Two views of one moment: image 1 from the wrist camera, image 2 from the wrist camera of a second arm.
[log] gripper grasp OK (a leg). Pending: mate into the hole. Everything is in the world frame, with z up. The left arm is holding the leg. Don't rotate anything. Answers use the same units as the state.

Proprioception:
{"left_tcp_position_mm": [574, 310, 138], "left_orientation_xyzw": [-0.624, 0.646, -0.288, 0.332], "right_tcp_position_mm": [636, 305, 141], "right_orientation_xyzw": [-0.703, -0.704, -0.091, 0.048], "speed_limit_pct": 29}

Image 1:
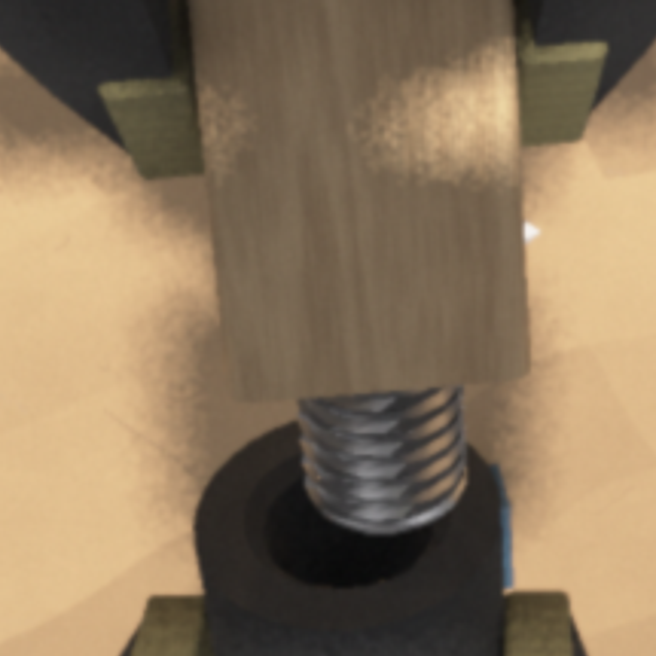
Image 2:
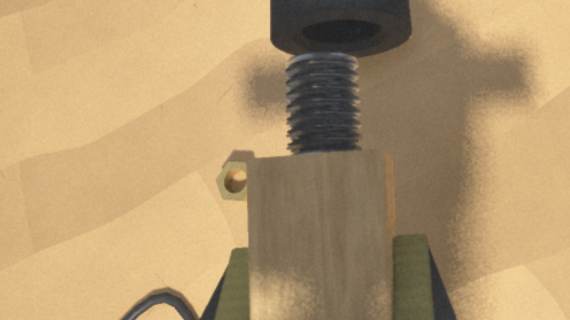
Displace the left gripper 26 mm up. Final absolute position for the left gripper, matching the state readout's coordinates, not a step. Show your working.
Now at [574, 310, 138]
Move by [0, 0, 26]
x: 574 + 0 = 574
y: 310 + 0 = 310
z: 138 + 26 = 164
Answer: [574, 310, 164]
